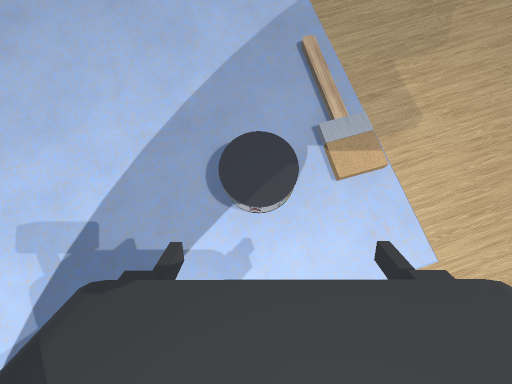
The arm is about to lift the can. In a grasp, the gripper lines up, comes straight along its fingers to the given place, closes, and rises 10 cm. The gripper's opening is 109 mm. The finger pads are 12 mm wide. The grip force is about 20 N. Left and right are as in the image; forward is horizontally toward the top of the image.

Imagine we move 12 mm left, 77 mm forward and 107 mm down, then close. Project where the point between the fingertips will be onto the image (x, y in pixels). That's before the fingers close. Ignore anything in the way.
[258, 180]

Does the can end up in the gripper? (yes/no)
no
